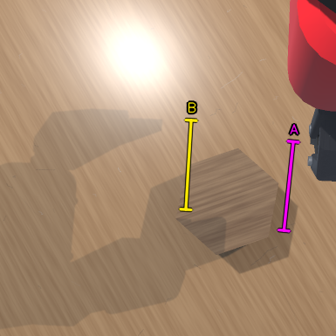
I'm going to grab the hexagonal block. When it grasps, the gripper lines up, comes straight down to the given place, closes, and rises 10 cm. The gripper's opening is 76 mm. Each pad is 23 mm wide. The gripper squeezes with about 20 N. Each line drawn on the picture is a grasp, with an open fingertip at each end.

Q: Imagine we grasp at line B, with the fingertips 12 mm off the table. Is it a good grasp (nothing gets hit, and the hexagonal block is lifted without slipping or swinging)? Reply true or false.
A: false
